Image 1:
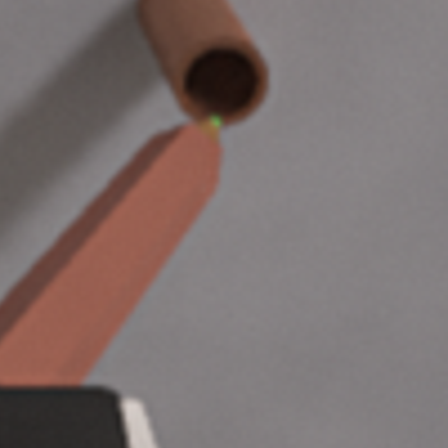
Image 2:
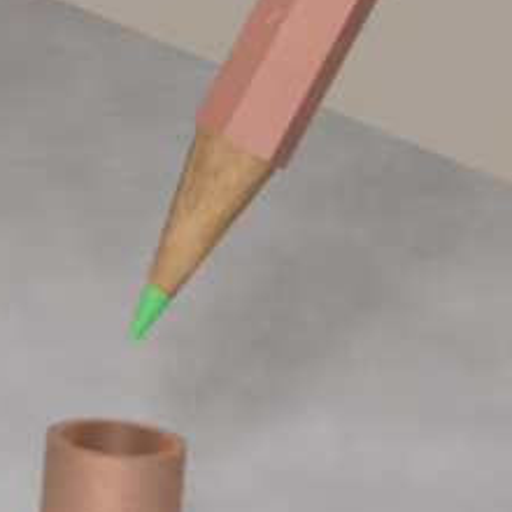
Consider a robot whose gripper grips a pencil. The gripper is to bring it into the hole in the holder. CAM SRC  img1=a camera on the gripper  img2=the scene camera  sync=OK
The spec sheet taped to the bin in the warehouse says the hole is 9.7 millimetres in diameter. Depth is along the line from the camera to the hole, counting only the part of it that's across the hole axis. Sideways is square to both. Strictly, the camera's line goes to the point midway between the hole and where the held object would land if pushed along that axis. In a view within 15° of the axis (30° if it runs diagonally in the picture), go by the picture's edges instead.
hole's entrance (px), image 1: [221, 82]
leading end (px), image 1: [216, 122]
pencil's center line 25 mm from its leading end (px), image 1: [174, 174]
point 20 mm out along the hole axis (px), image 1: [257, 149]
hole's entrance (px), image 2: [116, 438]
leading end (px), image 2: [133, 338]
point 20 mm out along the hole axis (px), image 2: [136, 213]
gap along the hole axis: 8.4 mm
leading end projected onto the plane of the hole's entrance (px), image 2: [124, 430]
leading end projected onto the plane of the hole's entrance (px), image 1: [202, 95]
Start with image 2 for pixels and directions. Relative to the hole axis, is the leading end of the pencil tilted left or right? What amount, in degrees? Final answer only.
23 deg left
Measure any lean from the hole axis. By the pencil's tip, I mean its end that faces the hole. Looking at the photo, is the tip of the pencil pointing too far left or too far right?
It's pointing too far left.
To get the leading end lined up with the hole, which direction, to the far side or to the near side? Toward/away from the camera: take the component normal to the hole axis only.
near side
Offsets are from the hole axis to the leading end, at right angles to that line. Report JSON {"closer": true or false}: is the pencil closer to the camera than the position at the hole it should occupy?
{"closer": false}
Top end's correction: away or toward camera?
toward
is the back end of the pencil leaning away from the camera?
yes
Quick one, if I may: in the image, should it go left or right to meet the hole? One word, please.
left
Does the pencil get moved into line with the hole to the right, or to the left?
left
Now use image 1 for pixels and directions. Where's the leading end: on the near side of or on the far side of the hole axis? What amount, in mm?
0.4 mm to the far side
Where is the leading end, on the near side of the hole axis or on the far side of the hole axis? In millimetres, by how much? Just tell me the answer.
0.4 mm to the far side
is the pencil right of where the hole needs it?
no
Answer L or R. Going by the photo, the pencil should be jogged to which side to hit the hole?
R
